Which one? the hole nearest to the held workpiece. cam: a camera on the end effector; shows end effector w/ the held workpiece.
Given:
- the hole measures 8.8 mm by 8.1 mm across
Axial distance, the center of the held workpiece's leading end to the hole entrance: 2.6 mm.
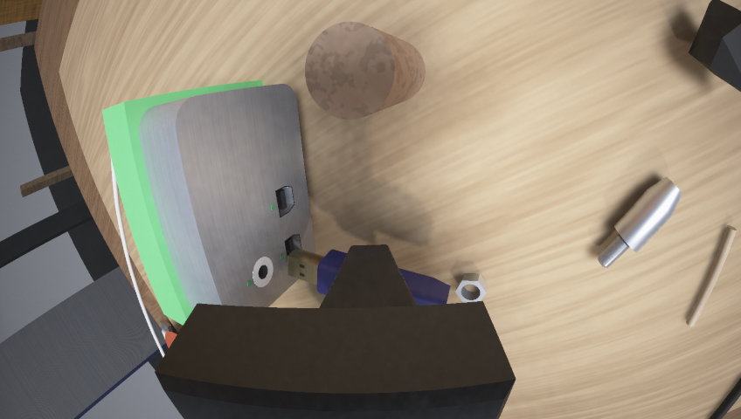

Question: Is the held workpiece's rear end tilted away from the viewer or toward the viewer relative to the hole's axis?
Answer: away
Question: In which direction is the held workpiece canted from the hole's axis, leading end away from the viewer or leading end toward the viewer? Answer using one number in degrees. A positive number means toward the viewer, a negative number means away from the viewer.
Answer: 10
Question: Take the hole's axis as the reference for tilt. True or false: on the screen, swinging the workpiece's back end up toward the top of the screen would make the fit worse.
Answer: False
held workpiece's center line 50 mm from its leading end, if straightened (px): (438, 287)
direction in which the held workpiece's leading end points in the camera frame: [-0.94, -0.24, 0.24]
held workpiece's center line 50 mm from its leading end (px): (437, 303)
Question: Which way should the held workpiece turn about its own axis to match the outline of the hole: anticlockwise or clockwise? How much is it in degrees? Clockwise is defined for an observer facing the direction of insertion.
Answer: 0°
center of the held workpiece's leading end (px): (292, 260)
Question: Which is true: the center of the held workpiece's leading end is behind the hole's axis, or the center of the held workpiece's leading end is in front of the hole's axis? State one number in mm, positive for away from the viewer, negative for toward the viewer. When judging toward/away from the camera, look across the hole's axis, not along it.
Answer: -2.8
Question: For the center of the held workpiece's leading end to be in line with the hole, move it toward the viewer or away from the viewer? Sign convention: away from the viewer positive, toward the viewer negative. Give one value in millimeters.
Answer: 2.8
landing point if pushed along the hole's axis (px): (286, 258)
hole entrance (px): (293, 247)
